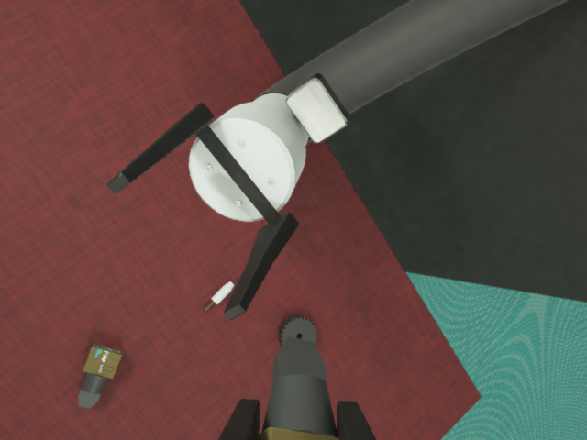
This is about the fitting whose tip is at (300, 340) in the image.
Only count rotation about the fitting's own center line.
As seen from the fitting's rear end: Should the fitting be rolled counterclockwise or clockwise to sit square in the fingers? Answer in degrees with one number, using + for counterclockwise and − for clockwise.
26

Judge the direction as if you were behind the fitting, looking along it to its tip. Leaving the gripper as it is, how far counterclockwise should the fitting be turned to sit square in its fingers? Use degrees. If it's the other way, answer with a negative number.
26
